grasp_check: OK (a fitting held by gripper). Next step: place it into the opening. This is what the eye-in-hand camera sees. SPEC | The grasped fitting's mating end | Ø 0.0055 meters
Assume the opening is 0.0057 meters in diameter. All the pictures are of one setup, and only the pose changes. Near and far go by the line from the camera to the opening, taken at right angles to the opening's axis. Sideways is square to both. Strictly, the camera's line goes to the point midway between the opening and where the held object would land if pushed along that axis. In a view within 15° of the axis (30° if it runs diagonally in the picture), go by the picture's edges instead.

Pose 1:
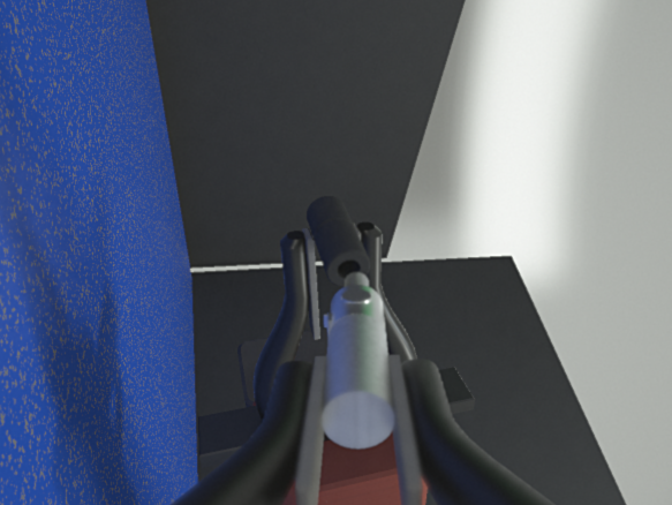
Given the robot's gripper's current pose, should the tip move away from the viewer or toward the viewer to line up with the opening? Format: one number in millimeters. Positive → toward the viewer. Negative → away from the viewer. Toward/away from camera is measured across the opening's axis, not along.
-1.8
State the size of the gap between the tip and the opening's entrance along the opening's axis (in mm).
7.3 mm

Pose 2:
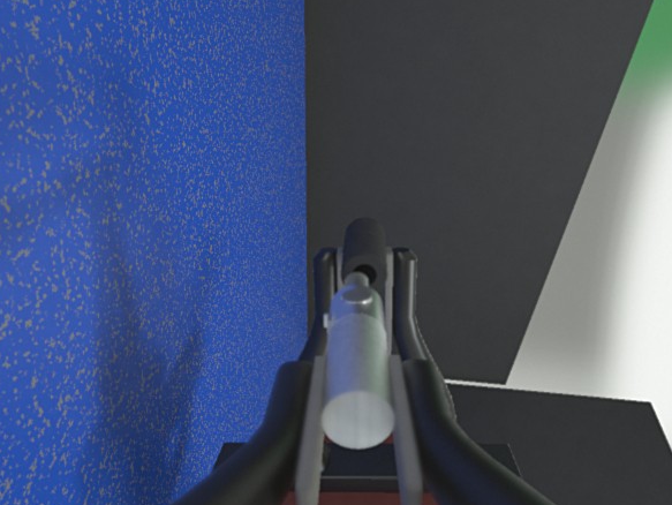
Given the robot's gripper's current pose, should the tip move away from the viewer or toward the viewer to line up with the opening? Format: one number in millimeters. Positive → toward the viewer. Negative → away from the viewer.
+0.6
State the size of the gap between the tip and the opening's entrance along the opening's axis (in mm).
2.9 mm

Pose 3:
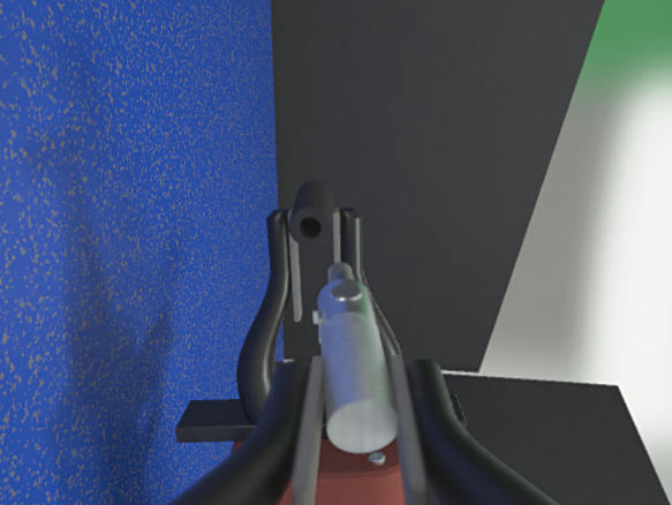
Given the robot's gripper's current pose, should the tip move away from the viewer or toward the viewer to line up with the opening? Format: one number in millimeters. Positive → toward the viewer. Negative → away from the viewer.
+2.2
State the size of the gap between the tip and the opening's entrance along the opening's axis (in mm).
20.6 mm

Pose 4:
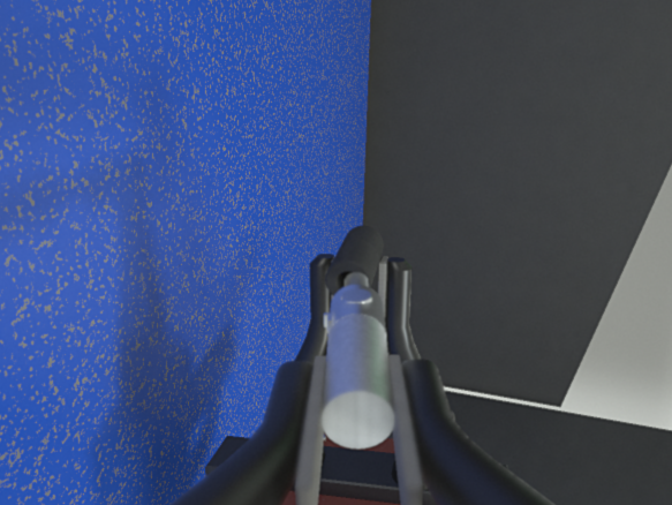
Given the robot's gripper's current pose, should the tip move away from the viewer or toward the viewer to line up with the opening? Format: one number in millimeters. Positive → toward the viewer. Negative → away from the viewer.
-2.3
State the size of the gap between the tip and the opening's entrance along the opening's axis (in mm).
3.2 mm

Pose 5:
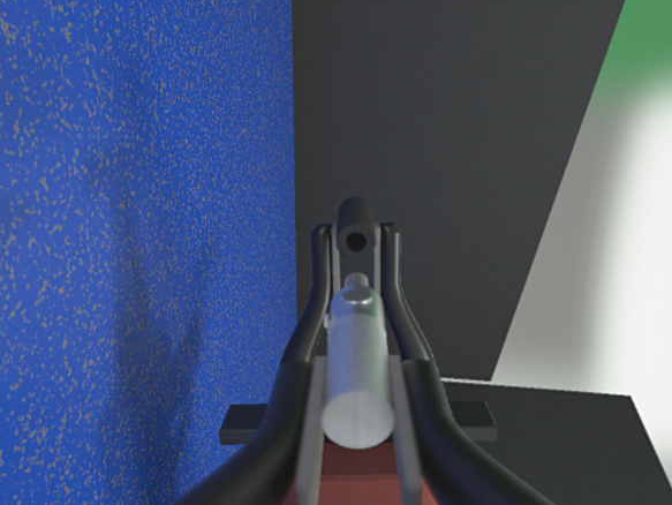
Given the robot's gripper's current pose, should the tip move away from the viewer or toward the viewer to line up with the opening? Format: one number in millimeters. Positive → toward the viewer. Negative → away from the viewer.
0.0
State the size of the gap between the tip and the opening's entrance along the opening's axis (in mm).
26.0 mm

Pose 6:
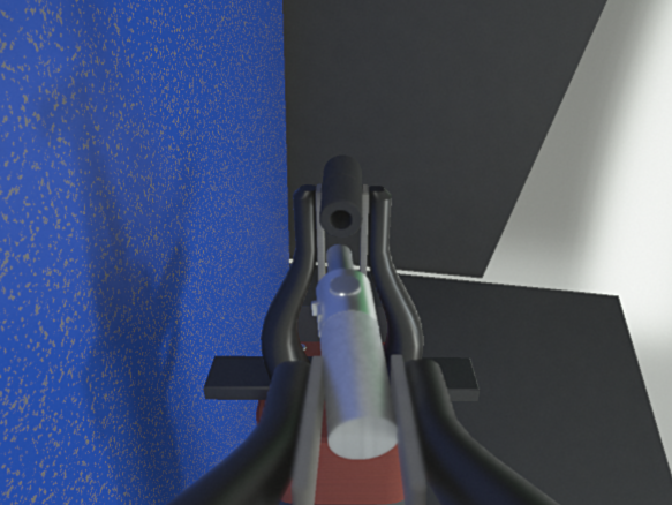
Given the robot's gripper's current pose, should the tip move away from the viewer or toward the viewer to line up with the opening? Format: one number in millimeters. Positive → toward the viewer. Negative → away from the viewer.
-3.4
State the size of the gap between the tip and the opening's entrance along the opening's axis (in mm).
19.7 mm

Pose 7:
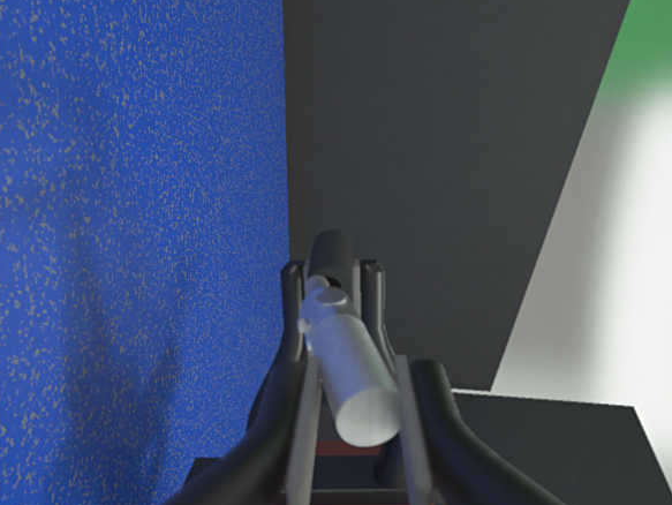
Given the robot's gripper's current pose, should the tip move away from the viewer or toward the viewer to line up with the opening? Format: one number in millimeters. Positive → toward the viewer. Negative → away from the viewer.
-1.1
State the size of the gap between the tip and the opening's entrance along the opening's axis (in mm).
2.2 mm

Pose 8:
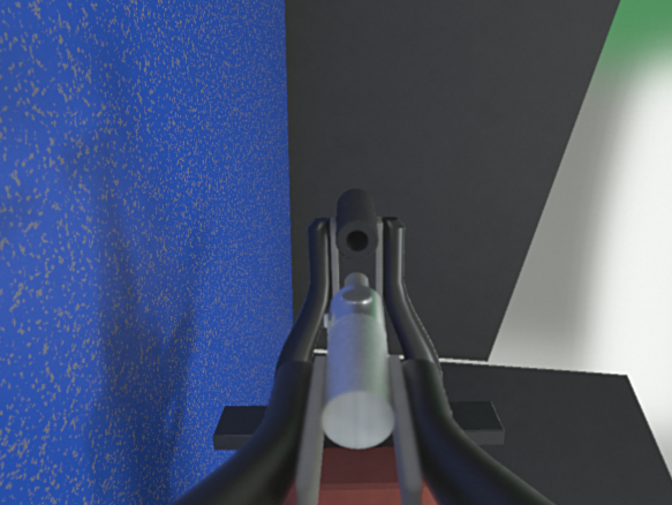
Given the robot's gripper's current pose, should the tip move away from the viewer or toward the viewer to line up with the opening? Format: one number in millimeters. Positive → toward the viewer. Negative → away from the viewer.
+3.3
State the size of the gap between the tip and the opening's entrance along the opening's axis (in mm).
16.2 mm
